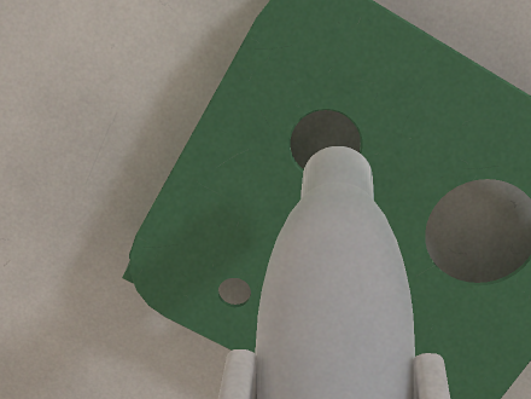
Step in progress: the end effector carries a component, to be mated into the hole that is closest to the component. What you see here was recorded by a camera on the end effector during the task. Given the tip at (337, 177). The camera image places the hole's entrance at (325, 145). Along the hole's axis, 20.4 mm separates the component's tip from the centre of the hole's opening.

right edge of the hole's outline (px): (360, 142)
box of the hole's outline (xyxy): [290, 111, 360, 178]
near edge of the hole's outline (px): (322, 110)
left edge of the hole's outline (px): (290, 148)
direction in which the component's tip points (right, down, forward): [0.04, -0.44, 0.90]
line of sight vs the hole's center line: 17°
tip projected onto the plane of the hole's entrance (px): (334, 145)

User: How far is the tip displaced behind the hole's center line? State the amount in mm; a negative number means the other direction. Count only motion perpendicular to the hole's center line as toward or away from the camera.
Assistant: 0.3

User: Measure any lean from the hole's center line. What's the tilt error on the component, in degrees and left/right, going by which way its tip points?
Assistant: 2° right

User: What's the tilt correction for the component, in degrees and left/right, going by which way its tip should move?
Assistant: 2° left

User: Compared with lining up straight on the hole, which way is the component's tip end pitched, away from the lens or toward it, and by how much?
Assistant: Toward the lens, 4°

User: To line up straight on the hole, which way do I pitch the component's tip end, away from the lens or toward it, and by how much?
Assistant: Away from the lens, 4°
